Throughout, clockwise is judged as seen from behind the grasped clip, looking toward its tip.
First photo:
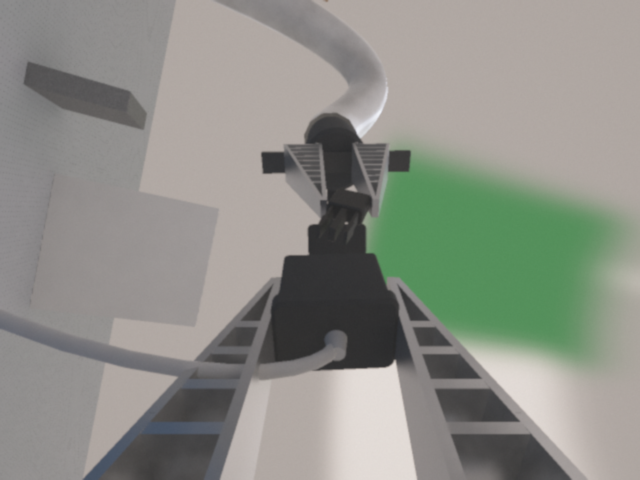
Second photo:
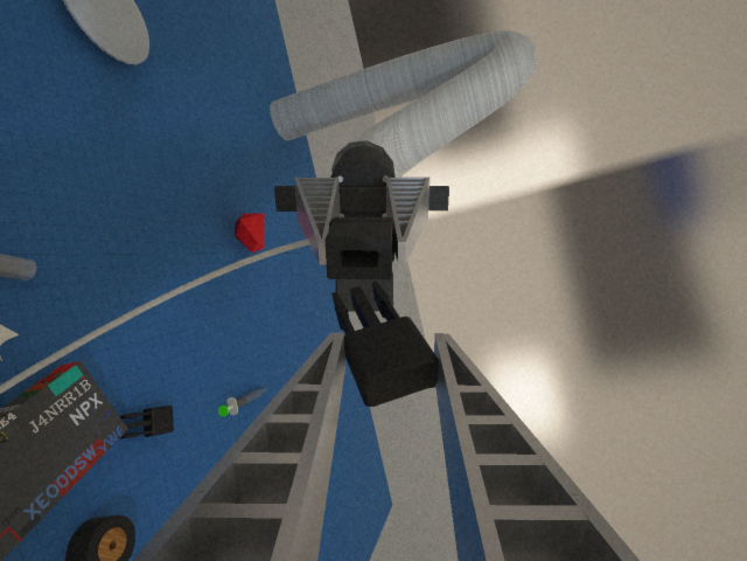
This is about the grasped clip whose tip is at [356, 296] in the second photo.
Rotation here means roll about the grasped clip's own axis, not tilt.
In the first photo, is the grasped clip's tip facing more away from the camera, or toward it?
Toward
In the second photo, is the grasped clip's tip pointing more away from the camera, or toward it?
Away
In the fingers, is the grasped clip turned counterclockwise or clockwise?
Counterclockwise
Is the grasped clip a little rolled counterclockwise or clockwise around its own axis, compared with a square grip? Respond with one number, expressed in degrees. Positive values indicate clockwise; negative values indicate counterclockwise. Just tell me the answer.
-6.1
